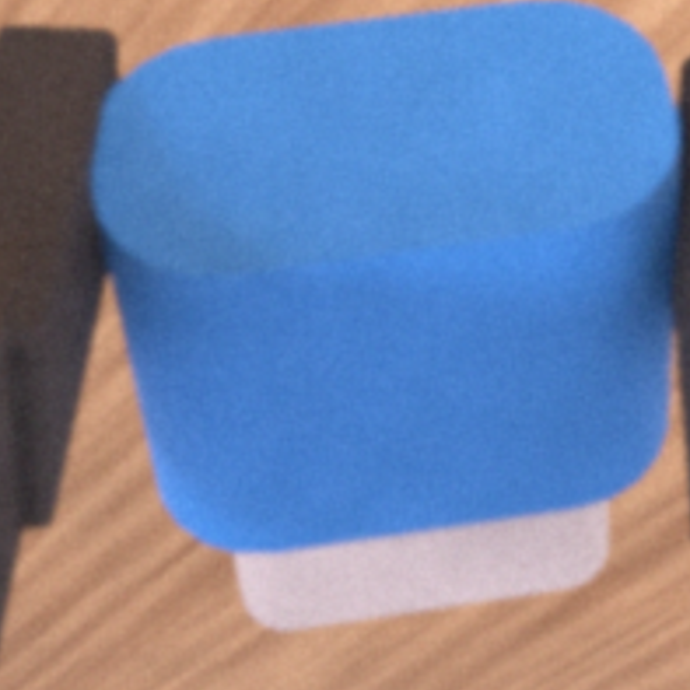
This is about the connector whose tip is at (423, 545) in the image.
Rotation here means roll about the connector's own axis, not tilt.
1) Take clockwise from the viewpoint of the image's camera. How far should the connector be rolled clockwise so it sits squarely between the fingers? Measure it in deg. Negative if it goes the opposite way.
9
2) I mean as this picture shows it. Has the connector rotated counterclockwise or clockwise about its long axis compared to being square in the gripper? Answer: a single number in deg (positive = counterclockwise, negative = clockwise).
9
